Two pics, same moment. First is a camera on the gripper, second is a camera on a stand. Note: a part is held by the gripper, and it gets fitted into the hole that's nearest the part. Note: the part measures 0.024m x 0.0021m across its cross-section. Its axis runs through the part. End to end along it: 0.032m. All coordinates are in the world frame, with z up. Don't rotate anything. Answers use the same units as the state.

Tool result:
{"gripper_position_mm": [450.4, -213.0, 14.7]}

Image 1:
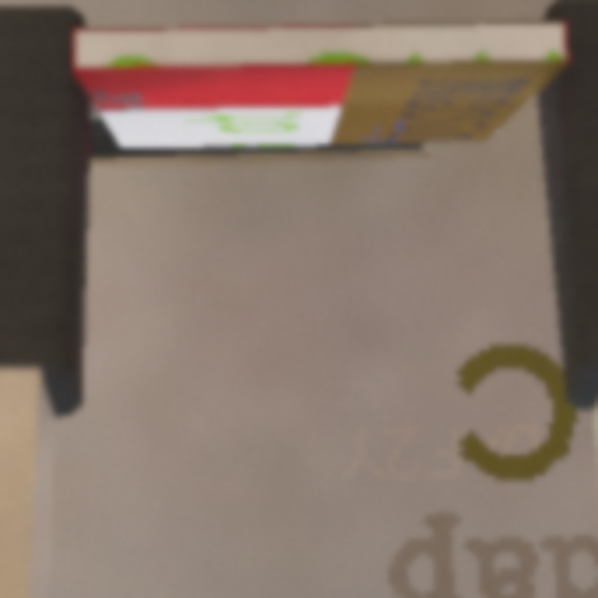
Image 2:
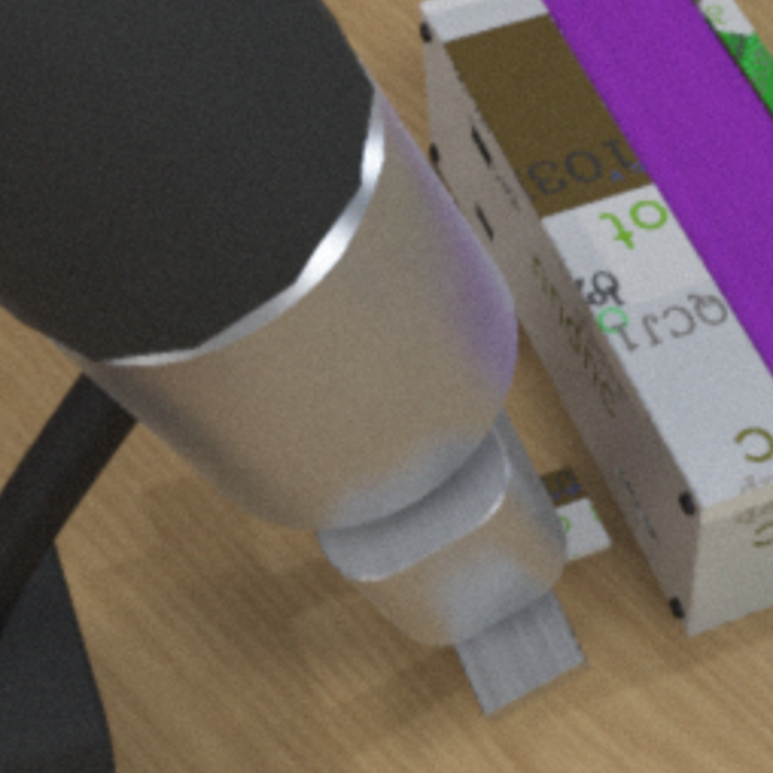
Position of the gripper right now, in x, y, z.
[450.4, -213.0, 14.7]
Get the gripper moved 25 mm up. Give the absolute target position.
[450.4, -213.0, 39.7]
